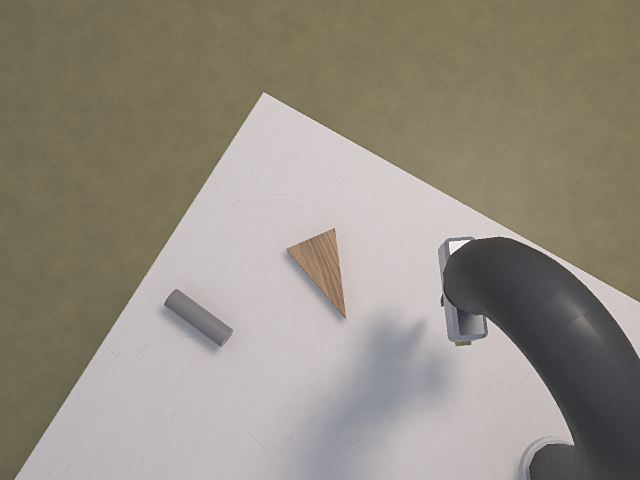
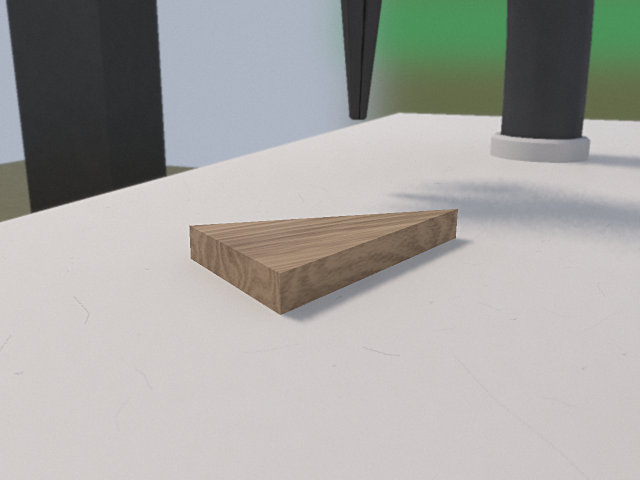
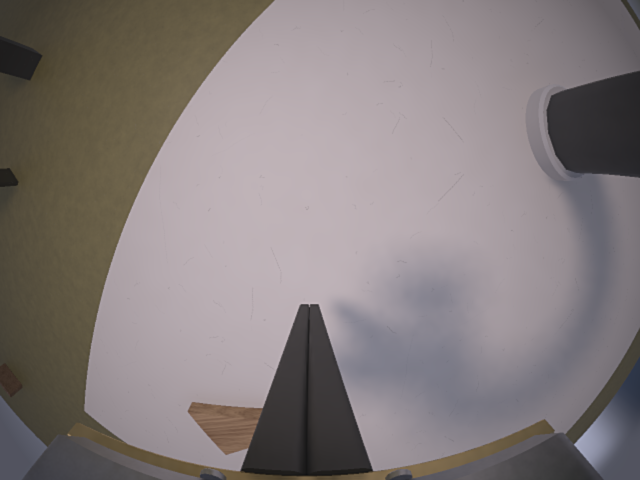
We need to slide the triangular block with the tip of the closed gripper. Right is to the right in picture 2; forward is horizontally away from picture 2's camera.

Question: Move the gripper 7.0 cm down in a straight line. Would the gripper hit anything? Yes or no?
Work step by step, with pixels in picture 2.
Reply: Path of the gripper's tip: (357, 119) to (355, 224)
Height above the table: 4.7 cm to -2.4 cm
After 4.8 cm, a finger hits the table at (355, 190).
Answer: Yes
